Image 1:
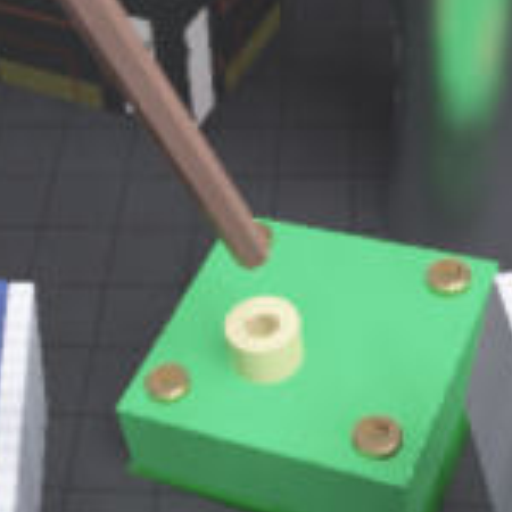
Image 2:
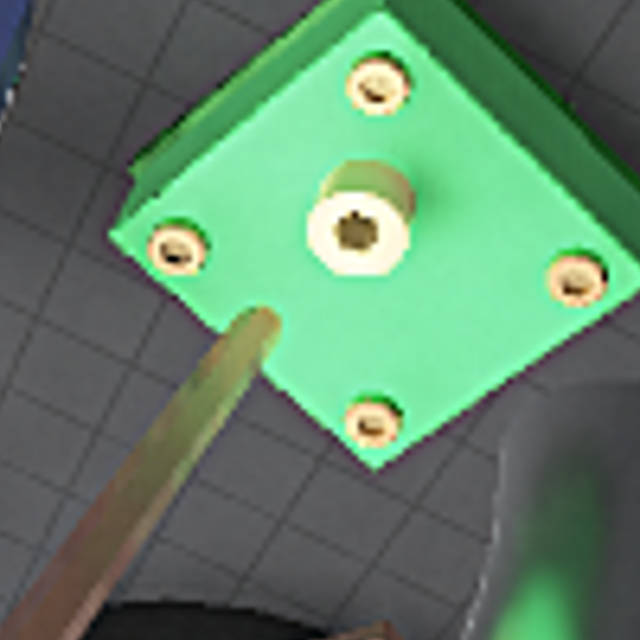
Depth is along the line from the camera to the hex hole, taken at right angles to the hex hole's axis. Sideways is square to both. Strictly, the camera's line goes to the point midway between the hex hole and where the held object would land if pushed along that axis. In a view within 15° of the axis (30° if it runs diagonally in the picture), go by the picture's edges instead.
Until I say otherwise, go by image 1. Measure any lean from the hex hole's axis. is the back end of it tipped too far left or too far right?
left
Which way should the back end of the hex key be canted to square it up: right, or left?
It should be canted right.
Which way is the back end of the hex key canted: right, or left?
It's canted left.
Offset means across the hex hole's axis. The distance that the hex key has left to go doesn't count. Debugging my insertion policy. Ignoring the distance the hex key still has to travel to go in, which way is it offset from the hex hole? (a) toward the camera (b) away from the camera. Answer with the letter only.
a
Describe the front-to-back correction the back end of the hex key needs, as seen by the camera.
Leaning away from the camera
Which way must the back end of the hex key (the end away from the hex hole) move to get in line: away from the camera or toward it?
Away from the camera
